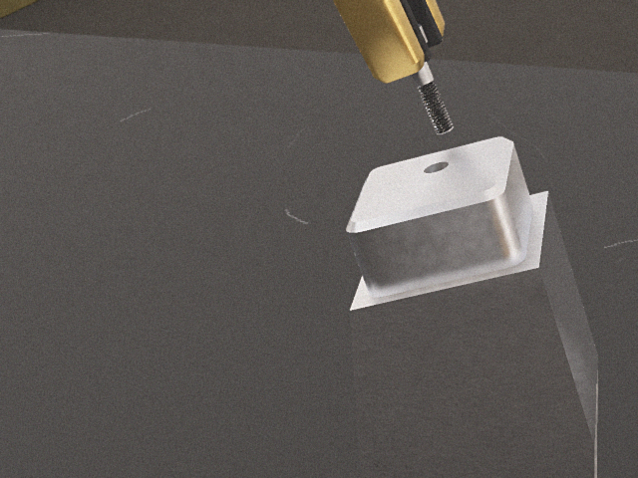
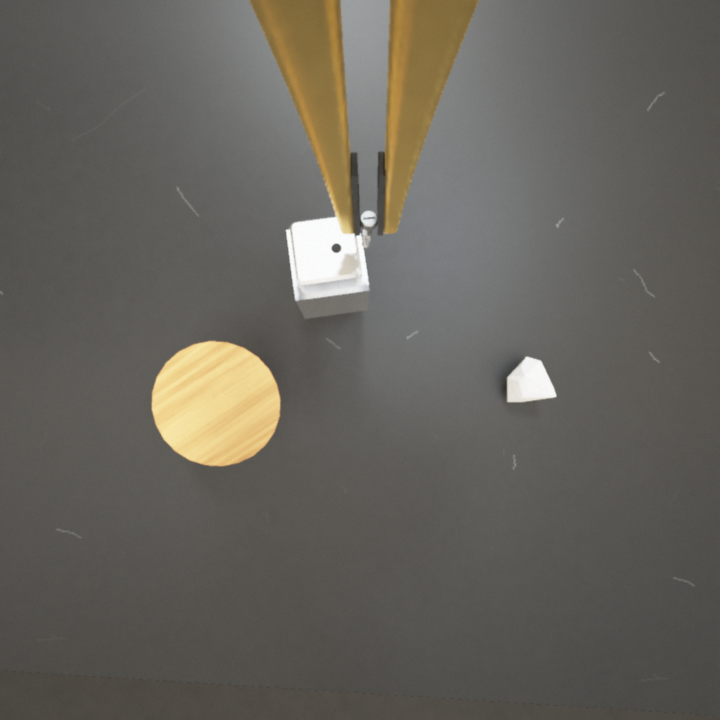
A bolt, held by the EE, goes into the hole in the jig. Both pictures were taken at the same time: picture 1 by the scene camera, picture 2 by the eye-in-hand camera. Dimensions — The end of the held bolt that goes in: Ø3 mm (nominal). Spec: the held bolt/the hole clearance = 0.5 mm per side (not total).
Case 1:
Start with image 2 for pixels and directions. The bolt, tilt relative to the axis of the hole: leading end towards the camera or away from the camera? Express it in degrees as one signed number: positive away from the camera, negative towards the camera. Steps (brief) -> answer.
If it were straight, the bolt would be seen about 22° from end-on
It's seen about 28° from end-on
Its rear end leans 28 - 22 = 6° away from the camera, so its leading end points towards the camera
Final answer: -6
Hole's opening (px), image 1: (436, 167)
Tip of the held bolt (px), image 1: (445, 131)
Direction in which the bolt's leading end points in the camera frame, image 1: [0.40, 0.88, 0.25]
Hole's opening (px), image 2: (336, 248)
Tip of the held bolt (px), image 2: (365, 244)
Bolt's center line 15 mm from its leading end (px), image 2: (368, 222)
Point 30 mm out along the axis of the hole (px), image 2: (331, 209)
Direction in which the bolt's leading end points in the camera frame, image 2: [-0.06, 0.25, 0.97]
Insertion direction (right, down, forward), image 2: [0.00, 0.15, 0.99]
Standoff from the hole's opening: 1.9 mm
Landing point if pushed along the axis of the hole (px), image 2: (365, 246)
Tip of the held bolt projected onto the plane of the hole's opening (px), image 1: (448, 141)
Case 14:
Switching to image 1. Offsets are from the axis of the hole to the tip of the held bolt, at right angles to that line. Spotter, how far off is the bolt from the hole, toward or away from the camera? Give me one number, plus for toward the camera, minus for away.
-10.1 mm
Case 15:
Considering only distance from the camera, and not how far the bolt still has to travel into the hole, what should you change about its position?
Move it closer to the camera
